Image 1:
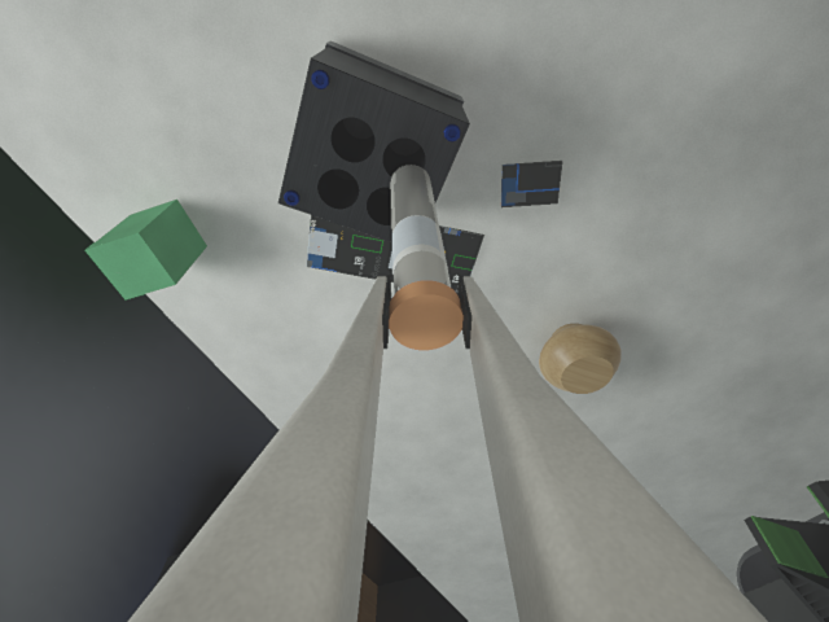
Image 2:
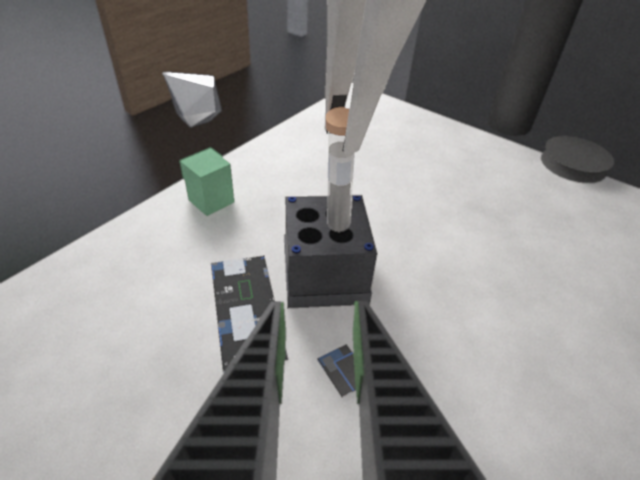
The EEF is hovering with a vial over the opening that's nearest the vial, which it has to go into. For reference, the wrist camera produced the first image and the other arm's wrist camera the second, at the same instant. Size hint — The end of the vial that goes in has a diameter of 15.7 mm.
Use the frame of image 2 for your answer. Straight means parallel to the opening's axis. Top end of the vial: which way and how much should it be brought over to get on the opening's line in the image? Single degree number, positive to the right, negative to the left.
2°
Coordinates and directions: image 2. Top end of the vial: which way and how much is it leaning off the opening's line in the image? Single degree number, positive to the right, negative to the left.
-2°
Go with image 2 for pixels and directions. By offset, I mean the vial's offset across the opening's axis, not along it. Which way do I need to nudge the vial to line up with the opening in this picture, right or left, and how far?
Right, 2.5 mm
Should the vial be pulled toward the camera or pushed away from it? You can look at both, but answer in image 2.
pushed
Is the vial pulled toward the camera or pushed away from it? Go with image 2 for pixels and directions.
pulled
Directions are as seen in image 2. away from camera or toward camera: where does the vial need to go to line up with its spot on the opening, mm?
away from camera, 4.8 mm
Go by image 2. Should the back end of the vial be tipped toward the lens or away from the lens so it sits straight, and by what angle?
Away from the lens, 5°
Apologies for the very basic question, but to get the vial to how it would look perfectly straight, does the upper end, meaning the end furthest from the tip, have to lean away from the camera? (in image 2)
Yes
